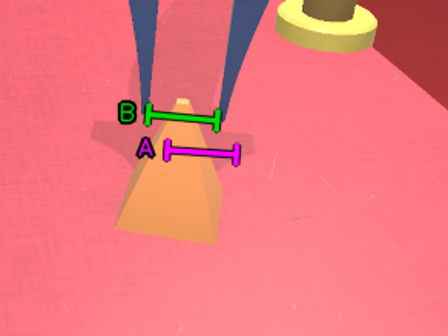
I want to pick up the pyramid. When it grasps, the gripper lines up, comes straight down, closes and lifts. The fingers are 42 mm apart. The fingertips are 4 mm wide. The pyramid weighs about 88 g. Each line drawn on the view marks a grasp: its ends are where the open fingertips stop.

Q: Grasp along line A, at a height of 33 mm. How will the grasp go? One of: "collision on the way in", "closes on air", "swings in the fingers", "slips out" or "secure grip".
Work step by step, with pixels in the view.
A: Open fingertips: [167, 150] and [236, 154]
Way in: a finger hits the pyramid at [164, 125].
Answer: collision on the way in
